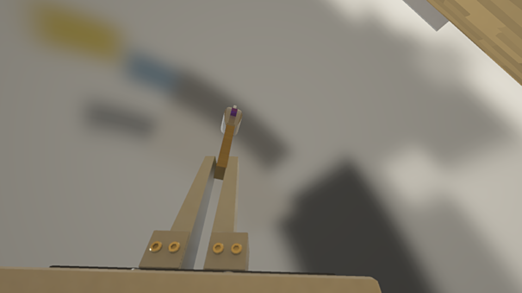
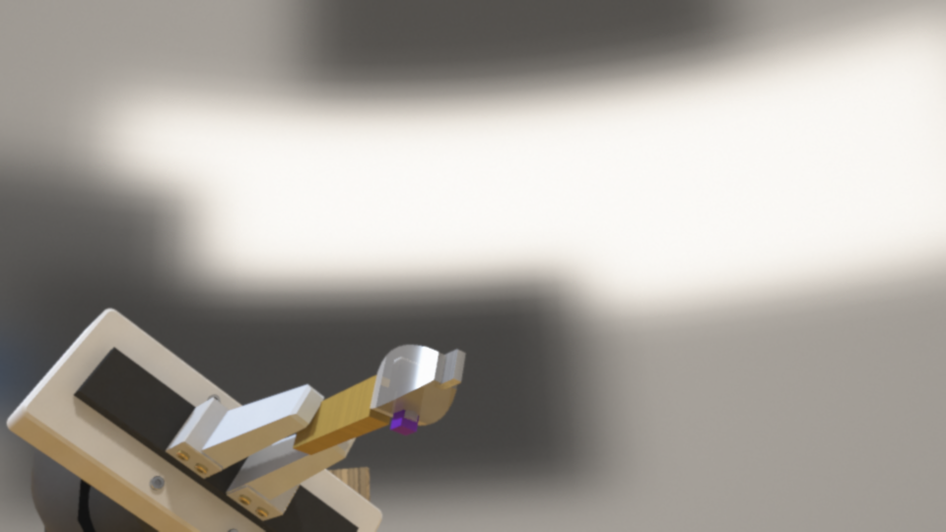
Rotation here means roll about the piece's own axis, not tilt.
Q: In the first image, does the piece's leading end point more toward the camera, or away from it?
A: Away
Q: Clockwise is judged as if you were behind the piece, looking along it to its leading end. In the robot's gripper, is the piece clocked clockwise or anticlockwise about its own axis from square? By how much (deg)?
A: Clockwise, 17°
